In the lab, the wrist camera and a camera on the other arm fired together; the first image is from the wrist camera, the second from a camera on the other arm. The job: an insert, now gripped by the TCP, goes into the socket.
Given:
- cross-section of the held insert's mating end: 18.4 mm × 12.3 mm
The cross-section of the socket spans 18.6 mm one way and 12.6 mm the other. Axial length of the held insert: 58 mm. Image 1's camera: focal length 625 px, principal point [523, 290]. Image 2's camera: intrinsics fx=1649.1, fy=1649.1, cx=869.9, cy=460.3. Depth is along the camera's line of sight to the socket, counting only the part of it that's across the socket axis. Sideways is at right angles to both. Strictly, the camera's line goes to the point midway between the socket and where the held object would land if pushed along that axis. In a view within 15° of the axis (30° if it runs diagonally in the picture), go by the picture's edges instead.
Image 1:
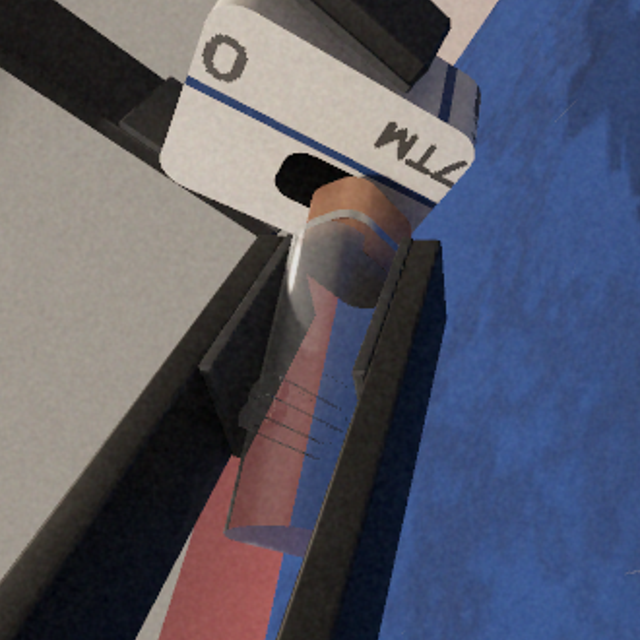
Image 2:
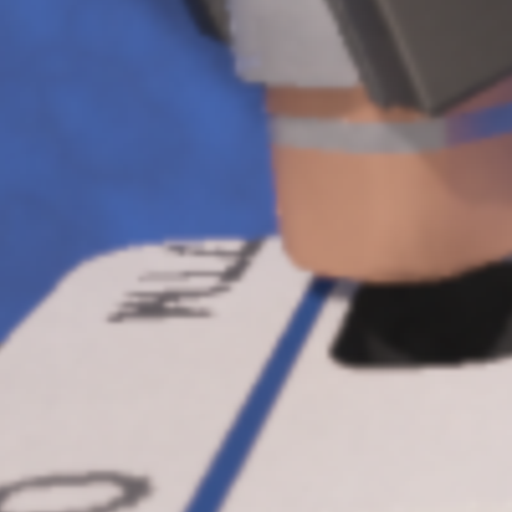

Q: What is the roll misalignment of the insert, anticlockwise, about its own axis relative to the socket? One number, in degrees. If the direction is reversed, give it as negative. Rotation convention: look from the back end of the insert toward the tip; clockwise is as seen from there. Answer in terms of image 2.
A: -29
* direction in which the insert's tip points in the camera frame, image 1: [-0.02, -0.83, 0.55]
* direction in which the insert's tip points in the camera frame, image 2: [-0.01, 0.94, 0.35]
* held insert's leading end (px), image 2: [430, 246]
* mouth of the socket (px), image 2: [445, 311]
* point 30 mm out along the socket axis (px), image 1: [286, 327]
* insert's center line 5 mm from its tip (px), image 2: [423, 169]
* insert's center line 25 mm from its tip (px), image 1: [345, 331]
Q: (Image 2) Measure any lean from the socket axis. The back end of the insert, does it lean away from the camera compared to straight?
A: Yes
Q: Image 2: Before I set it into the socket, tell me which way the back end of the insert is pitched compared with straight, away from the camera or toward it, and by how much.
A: Away from the camera by 5°
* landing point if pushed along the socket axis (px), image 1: [366, 203]
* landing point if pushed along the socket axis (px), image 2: [434, 277]
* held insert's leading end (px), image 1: [364, 211]
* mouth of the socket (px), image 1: [330, 192]
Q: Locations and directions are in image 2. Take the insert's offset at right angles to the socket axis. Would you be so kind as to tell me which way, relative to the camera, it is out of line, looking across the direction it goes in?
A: Away from the camera
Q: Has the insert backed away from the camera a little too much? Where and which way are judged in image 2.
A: Yes
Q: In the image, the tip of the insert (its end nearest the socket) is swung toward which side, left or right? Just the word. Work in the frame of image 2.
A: left
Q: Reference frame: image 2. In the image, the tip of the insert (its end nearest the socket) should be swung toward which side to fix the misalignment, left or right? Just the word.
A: right
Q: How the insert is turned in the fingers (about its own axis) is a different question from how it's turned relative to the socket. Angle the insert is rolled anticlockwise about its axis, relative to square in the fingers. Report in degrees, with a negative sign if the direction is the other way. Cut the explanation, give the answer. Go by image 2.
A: 25
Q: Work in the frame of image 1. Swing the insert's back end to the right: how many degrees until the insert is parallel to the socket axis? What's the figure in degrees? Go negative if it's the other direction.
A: -4
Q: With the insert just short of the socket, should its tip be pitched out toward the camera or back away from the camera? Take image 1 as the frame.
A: Back away from the camera
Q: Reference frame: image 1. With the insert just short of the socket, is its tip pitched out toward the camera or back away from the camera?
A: Out toward the camera
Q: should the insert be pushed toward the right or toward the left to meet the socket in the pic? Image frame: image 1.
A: toward the left
